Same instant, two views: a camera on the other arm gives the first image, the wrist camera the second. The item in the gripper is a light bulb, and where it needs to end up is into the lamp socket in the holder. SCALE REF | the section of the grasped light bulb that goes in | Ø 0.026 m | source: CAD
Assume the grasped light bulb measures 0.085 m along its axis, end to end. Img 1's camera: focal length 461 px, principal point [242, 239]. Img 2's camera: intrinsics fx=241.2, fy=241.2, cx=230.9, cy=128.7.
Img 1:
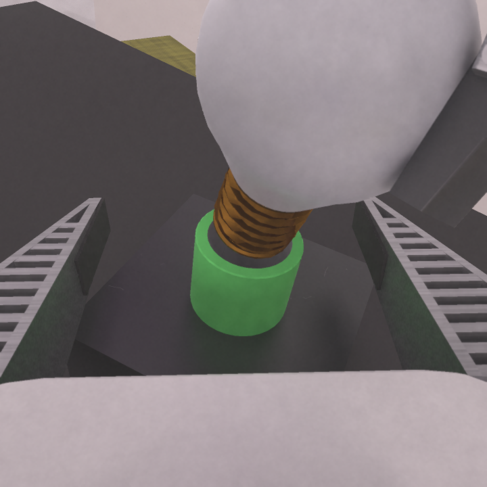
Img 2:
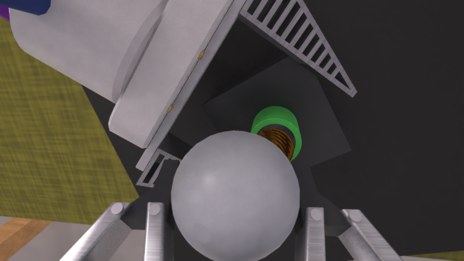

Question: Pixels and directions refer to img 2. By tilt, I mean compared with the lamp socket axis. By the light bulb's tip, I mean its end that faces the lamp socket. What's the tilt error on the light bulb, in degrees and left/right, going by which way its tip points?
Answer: 17° right
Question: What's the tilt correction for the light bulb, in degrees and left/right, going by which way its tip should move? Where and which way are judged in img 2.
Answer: 17° left
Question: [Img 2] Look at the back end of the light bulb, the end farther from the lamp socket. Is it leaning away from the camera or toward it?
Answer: Toward it
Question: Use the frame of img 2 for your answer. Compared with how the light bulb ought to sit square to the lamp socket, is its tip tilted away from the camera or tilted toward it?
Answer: Away from the camera
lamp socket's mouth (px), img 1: [250, 237]
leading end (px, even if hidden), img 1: [252, 223]
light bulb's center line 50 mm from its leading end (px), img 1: [315, 100]
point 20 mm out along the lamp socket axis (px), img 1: [260, 185]
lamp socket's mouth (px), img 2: [274, 142]
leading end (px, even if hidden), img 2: [274, 146]
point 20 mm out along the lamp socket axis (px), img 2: [274, 157]
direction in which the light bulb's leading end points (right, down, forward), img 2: [0.45, -0.29, 0.85]
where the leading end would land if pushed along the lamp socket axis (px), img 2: [274, 142]
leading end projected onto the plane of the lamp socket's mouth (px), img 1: [250, 237]
